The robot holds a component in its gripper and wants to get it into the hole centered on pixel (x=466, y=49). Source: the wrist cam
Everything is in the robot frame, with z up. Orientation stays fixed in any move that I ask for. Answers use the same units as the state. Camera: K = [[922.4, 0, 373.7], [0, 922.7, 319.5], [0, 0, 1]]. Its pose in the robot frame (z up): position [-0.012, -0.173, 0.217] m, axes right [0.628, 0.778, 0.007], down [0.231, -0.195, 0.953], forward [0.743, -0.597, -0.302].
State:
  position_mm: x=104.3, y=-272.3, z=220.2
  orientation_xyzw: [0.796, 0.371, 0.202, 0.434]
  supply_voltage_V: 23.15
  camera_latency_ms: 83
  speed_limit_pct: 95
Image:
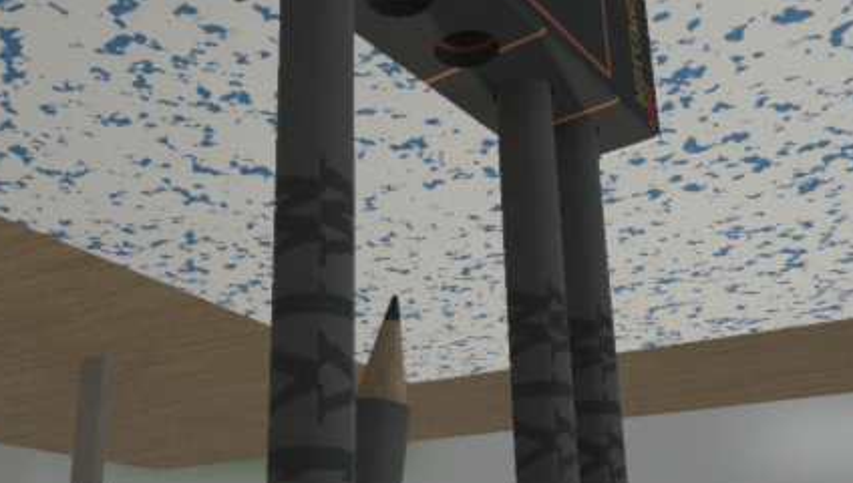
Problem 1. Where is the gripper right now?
x=104.3, y=-272.3, z=220.2

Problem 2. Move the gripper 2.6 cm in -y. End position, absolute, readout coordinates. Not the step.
x=104.3, y=-298.3, z=220.2
